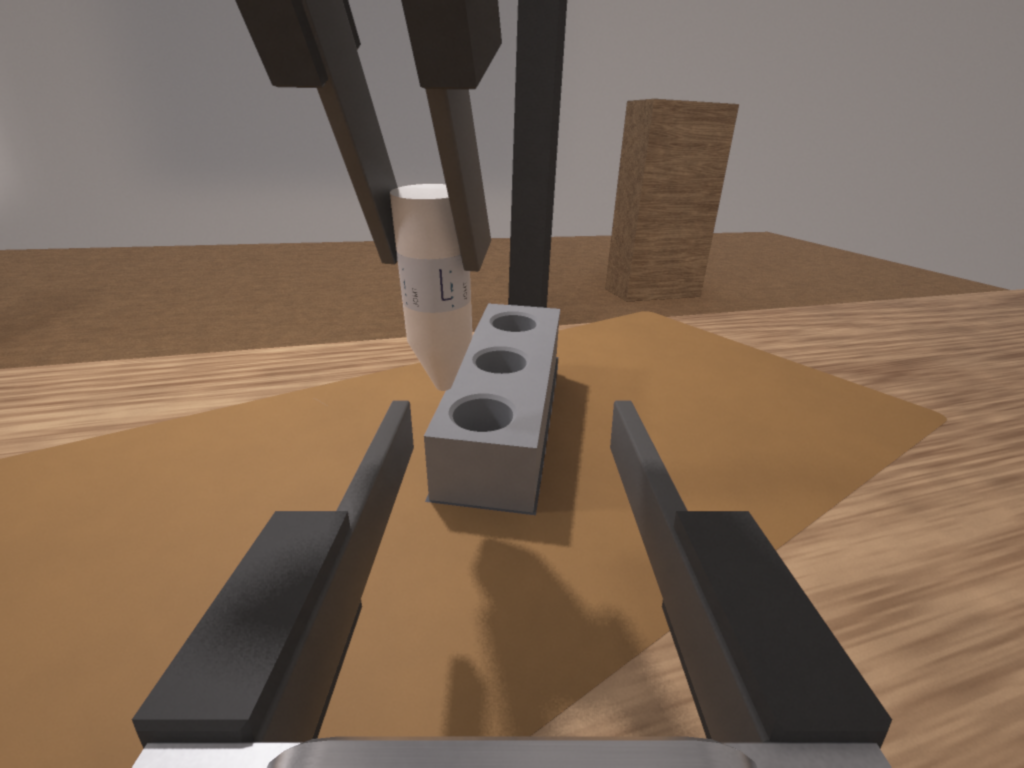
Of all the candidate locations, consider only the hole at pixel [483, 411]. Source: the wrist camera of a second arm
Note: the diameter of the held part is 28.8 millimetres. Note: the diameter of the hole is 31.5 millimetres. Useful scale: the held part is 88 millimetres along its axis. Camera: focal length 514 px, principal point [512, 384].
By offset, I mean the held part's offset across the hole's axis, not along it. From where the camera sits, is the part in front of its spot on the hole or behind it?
in front

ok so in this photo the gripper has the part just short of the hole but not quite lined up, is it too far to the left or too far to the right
too far to the left

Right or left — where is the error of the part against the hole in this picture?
Left
